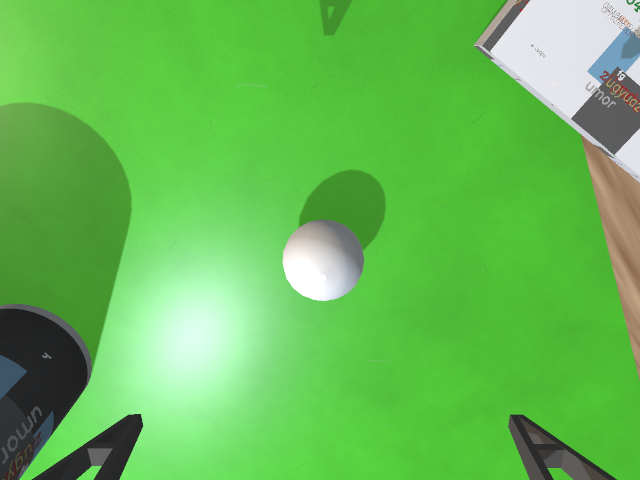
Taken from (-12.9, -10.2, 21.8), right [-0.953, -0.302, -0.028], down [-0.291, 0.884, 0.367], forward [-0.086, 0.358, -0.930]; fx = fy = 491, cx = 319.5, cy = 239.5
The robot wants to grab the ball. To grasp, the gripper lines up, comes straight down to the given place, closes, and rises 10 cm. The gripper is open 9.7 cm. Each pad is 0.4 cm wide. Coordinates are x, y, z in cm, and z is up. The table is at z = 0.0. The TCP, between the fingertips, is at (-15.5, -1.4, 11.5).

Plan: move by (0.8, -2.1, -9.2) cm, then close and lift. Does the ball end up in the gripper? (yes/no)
no

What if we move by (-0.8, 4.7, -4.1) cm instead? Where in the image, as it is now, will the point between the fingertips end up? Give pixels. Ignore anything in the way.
(309, 441)
